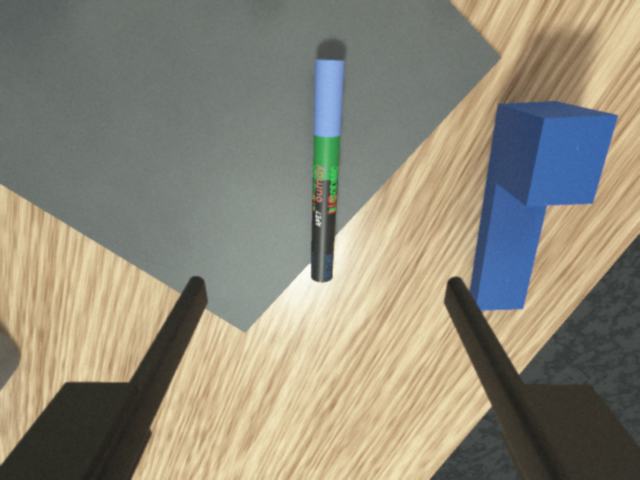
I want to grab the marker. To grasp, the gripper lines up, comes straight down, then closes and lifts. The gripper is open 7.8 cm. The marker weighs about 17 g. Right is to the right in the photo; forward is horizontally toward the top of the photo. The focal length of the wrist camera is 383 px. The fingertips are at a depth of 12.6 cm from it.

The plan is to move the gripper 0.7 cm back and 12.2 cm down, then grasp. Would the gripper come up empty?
Yes
